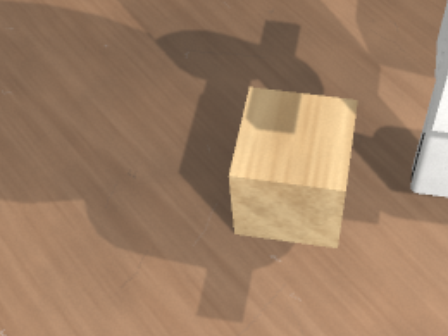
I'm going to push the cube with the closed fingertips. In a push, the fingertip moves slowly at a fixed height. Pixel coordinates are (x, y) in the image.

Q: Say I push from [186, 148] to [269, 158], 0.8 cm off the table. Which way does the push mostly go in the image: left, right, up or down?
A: right

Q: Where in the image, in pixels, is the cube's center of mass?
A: [294, 169]

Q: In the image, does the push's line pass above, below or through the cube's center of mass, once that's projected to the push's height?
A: Above it

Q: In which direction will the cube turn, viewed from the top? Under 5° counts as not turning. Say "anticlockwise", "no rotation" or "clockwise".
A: clockwise
